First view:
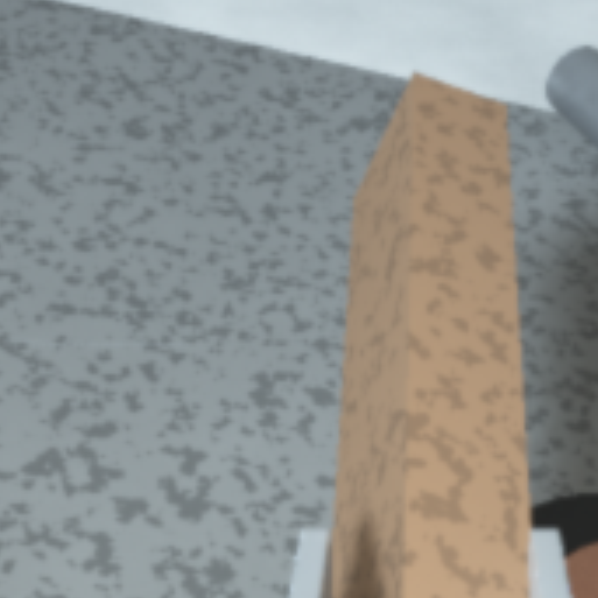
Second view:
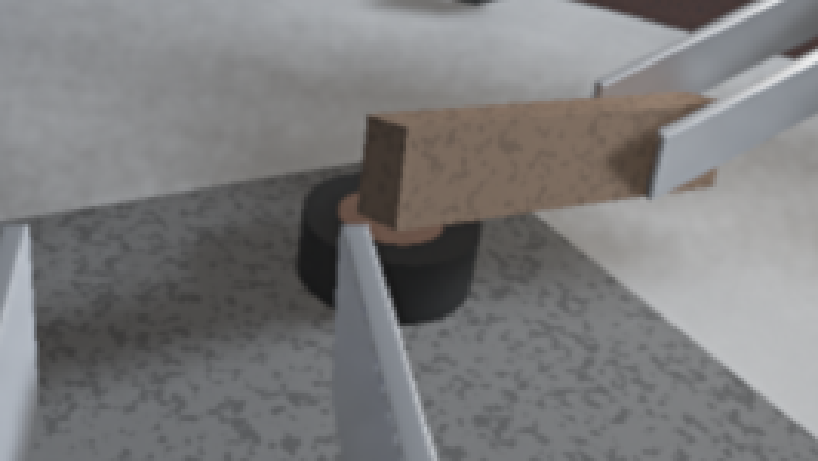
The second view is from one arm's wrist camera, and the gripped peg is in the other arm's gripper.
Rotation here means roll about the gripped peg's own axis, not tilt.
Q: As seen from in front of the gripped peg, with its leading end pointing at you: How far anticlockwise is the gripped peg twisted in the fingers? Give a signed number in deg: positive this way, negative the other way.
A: 22
